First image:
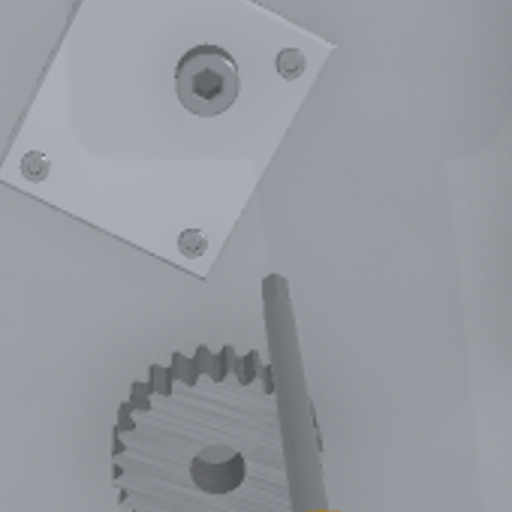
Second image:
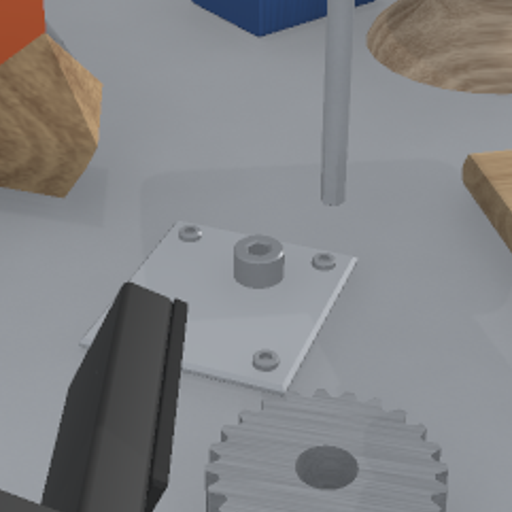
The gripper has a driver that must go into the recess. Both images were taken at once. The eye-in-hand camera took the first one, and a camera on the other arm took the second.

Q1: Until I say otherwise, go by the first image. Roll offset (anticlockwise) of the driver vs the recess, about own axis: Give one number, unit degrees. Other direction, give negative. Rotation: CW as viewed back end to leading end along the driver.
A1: 0
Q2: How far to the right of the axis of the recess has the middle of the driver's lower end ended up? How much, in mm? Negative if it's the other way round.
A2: 5.8
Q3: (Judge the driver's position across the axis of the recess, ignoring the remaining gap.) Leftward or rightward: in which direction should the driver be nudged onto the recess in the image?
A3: Leftward
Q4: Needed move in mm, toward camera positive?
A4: 24.8 mm
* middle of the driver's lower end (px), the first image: (274, 285)
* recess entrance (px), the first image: (207, 85)
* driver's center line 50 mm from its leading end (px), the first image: (297, 432)
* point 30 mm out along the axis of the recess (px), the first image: (213, 142)
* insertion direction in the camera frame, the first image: [0.00, -0.46, 0.89]
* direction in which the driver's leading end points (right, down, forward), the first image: [0.00, -0.46, 0.89]
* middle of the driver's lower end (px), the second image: (332, 200)
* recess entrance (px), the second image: (258, 247)
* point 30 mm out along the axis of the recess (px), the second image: (259, 109)
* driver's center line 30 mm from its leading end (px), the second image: (339, 37)
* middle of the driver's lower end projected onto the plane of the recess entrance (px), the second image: (327, 317)
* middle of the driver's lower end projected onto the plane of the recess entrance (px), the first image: (265, 231)
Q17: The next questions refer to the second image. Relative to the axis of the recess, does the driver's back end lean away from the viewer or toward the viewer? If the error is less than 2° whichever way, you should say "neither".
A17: neither
